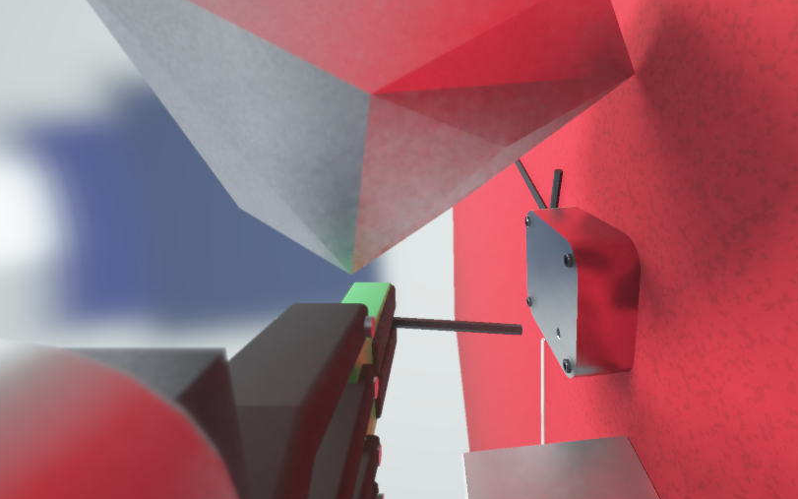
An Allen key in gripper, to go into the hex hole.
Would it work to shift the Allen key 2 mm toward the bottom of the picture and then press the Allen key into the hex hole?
Not yet. Swing the Allen key's rear end 9° toward the bottom of the picture, pivoting on its tip. Then make that move, and slide it straight in.
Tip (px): (521, 329)
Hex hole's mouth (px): (558, 332)
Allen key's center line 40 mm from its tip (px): (407, 323)
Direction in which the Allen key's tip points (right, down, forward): [1.00, 0.05, -0.02]
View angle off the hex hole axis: 73°
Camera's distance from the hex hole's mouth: 13.8 cm
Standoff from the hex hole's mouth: 12 mm
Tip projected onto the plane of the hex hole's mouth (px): (556, 326)
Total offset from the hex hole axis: 2 mm
